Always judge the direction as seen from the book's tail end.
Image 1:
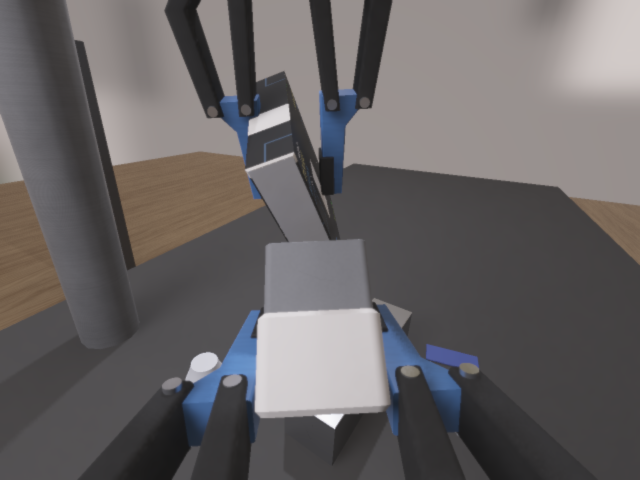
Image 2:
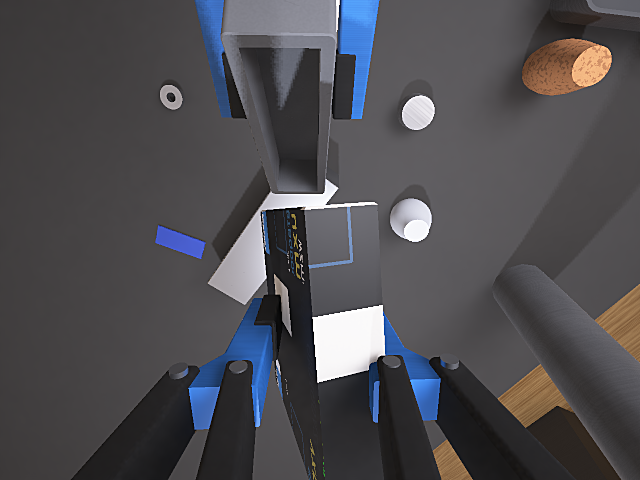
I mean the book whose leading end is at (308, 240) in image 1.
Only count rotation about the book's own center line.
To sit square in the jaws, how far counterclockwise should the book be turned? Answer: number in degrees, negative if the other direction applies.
+16

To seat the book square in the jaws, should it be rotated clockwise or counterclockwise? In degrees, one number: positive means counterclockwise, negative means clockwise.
+16
